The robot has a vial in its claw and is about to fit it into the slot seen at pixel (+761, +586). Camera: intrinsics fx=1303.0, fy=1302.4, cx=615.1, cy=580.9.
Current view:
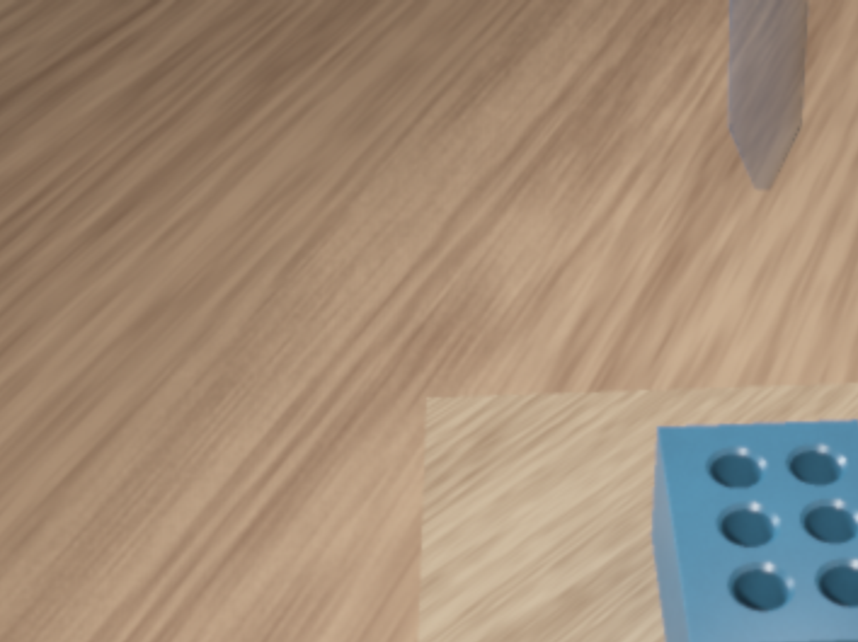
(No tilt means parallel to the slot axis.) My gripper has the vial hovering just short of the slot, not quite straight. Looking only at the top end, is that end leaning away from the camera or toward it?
Away from the camera.
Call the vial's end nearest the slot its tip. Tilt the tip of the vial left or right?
Left
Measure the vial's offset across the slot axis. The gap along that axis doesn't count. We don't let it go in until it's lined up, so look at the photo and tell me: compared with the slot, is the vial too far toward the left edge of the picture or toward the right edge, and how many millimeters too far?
Toward the left edge, 8 mm
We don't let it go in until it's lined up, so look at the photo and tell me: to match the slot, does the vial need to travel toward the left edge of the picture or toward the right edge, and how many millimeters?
Toward the right edge, 8 mm
